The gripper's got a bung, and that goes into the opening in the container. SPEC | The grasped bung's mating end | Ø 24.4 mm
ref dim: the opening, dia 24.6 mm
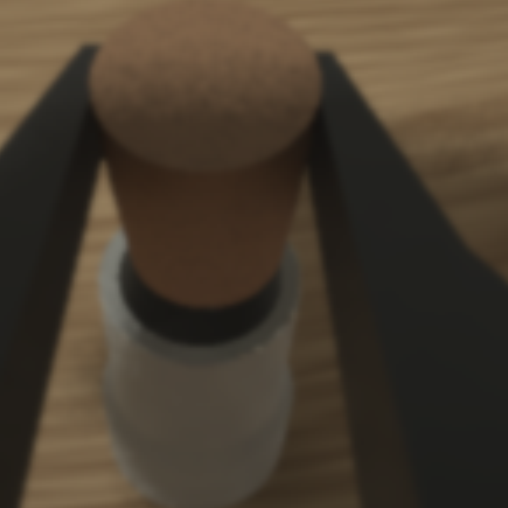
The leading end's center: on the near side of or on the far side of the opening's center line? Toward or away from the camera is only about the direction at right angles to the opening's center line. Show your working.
Leading end at (206, 239), opening at (200, 275)
Gap along the axis ≈ 11.6 mm
Pushed straight in, it lands at (205, 280)
Its miss has a component of 5.4 px to the near side
Scale that way ≈ 5.6 px/mm
Offset = 5.4 / 5.6 = 1.0 mm
Answer: near side
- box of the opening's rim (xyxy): [118, 210, 281, 346]
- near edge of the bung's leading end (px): (204, 307)
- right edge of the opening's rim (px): (282, 276)
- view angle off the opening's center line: 31°
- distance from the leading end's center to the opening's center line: 1.2 mm
